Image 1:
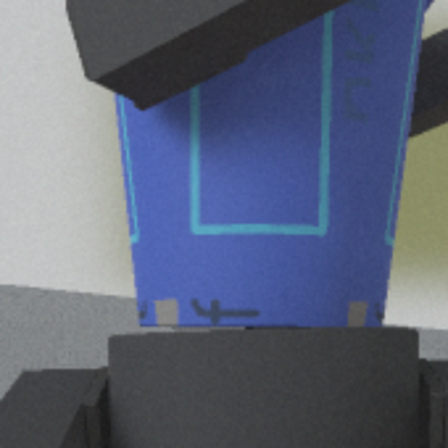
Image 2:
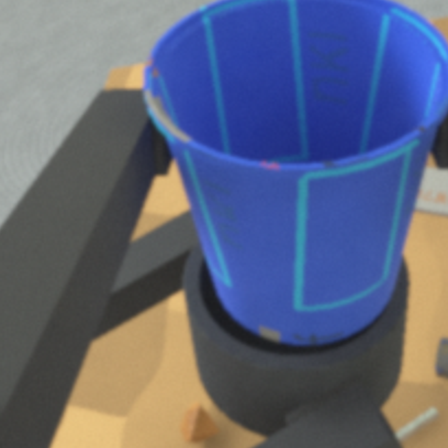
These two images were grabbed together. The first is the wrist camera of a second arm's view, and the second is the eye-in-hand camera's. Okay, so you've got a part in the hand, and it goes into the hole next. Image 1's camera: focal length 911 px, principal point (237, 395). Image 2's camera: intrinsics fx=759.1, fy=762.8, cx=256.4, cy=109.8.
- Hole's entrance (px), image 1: (262, 332)
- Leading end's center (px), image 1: (260, 327)
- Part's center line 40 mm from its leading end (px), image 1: (263, 87)
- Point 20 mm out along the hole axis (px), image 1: (259, 212)
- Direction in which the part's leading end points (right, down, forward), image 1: [-0.01, 1.00, 0.06]
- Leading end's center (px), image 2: (304, 265)
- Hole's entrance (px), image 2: (295, 272)
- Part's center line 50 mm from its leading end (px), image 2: (298, 90)
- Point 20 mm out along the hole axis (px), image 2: (292, 208)
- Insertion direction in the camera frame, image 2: [0.06, 0.80, 0.59]
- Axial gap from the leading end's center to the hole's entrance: 1.0 mm
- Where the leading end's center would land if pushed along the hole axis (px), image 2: (304, 268)
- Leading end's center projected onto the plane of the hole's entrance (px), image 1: (260, 333)

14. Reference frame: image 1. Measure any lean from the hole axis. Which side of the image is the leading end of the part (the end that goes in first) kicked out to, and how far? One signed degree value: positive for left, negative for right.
2.1°

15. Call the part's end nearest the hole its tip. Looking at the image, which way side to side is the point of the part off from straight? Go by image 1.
Left

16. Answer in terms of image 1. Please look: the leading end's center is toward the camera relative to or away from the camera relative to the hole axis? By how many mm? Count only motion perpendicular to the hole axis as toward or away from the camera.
Away, 2.3 mm

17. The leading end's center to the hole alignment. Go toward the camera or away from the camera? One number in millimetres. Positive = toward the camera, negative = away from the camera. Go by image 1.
2.3

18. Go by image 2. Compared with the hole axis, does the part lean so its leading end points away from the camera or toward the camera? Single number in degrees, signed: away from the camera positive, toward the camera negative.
2.3

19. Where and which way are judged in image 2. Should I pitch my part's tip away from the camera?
No.
